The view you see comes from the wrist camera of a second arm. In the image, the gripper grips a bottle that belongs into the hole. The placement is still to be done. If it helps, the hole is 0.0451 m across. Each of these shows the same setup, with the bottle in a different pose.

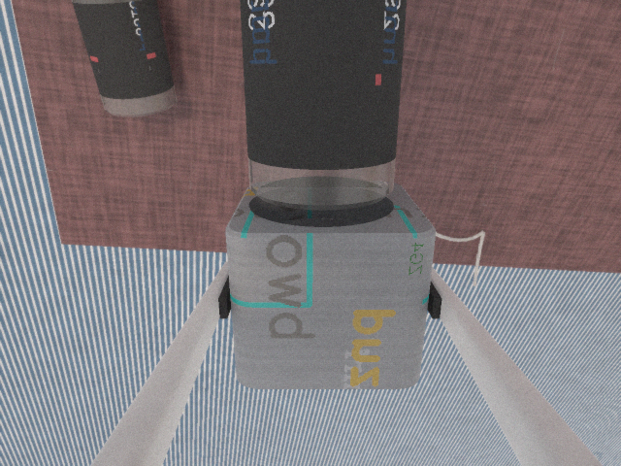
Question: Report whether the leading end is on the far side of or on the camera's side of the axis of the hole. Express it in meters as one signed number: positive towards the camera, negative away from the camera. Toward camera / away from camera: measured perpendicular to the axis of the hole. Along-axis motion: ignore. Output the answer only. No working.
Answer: 0.0000
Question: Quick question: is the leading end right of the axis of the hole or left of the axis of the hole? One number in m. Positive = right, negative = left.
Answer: 0.0000
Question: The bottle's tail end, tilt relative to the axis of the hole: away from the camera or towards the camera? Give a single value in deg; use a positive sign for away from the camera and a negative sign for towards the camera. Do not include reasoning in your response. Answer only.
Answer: 0
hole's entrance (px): (321, 202)

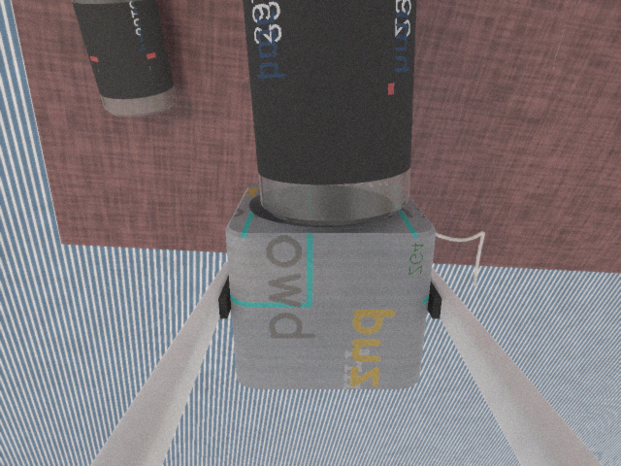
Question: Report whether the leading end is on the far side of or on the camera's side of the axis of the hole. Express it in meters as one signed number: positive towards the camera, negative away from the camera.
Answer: 0.0049
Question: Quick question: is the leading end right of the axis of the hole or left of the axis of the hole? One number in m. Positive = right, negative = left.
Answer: 0.0041
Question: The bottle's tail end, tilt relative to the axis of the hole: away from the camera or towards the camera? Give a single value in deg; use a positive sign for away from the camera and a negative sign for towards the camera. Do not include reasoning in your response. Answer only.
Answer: 0
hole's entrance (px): (321, 202)

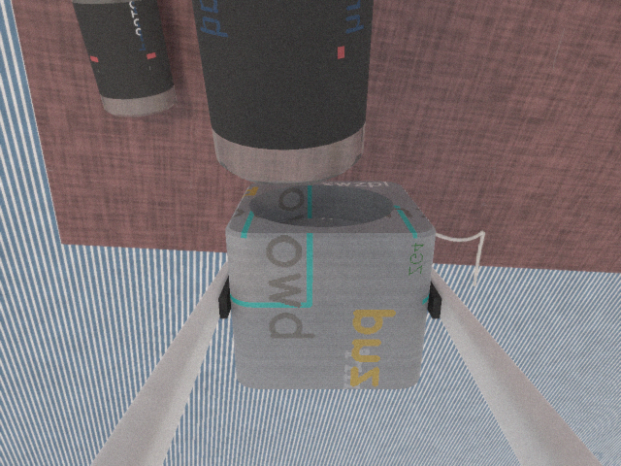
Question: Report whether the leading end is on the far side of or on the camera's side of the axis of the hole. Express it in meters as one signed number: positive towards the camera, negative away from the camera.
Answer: -0.0008
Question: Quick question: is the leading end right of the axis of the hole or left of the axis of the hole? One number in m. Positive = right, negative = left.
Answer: -0.0095
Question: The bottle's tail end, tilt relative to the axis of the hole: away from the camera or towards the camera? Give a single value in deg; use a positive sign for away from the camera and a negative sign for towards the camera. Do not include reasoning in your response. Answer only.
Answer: -16
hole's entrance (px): (321, 202)

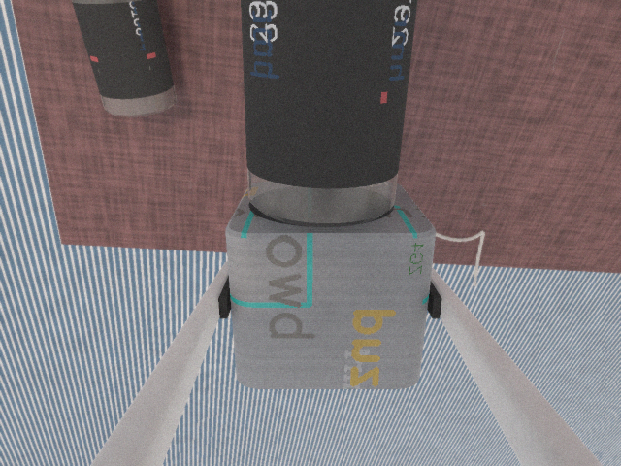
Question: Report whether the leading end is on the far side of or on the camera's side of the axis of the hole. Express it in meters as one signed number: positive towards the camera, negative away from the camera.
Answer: 0.0034
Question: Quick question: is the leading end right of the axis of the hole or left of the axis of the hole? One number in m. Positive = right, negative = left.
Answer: 0.0000
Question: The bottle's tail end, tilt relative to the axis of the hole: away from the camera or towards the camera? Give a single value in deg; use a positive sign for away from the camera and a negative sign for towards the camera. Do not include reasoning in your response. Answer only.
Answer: -4
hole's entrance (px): (321, 202)

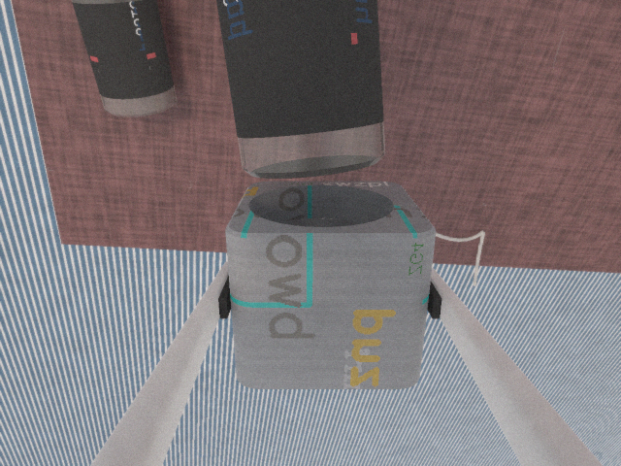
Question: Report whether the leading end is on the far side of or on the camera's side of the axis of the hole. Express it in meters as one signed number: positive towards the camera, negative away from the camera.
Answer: -0.0026
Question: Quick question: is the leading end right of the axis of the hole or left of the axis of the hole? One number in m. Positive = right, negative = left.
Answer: -0.0023
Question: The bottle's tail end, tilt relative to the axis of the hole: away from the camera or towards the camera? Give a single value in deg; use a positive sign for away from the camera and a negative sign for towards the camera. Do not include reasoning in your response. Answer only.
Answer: 3
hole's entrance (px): (321, 202)

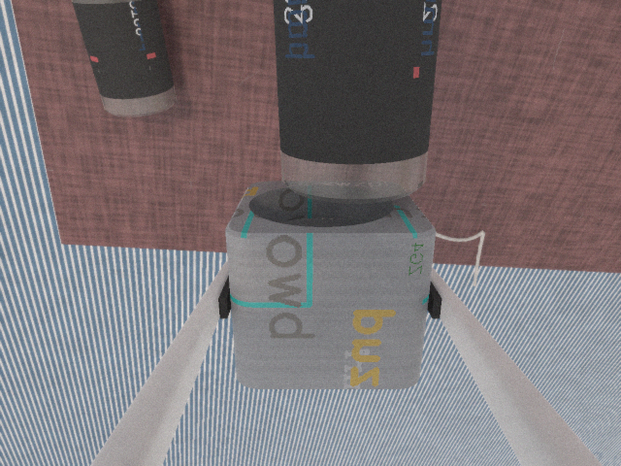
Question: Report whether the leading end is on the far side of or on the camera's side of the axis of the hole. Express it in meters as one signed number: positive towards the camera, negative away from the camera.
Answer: -0.0021
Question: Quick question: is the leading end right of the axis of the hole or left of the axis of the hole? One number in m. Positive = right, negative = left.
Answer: 0.0096
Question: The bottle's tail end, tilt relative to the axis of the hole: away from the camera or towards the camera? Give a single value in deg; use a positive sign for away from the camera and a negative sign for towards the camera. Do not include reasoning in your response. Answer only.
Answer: -3
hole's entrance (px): (321, 202)

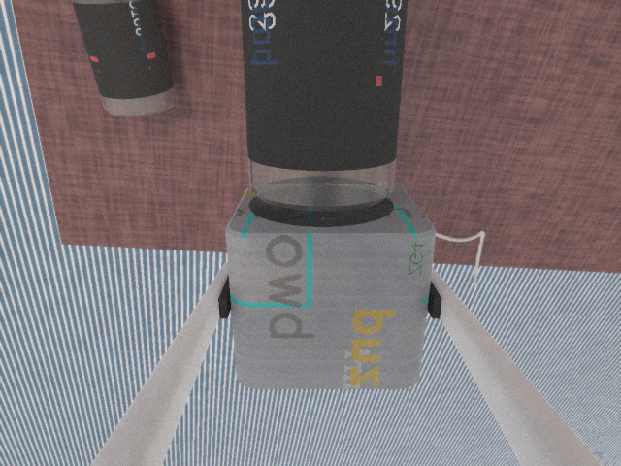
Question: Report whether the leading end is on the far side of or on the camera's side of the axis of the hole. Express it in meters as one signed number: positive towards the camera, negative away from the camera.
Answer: 0.0001
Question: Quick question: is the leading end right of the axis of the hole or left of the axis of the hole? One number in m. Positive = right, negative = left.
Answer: 0.0000
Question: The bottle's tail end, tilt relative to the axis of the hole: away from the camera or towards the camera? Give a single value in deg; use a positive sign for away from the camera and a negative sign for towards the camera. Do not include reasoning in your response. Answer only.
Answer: 0
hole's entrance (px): (321, 202)

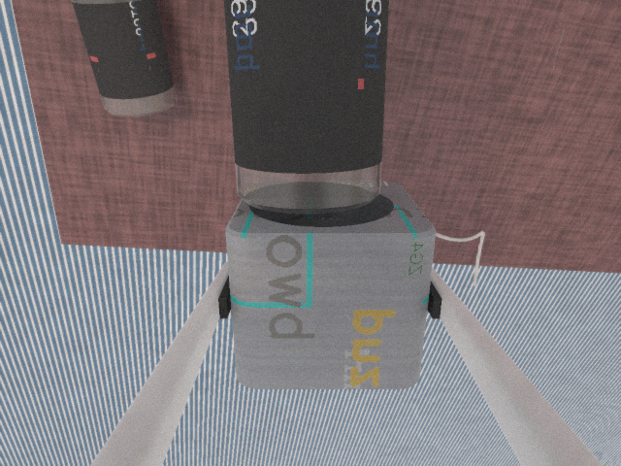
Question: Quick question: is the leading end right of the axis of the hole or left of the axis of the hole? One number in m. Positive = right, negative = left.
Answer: -0.0038
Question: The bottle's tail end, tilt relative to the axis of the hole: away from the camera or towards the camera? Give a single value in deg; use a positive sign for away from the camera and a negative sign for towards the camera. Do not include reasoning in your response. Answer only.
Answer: 1
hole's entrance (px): (321, 202)
